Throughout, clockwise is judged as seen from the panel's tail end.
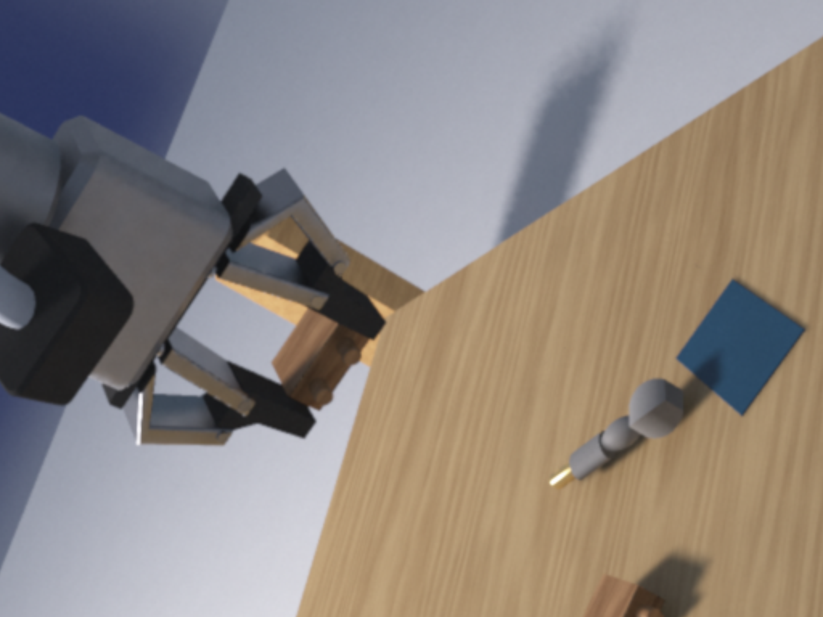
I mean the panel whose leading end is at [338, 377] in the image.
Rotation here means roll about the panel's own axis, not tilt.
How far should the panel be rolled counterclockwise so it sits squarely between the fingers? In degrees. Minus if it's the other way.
0.5
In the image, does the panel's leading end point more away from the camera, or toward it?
toward
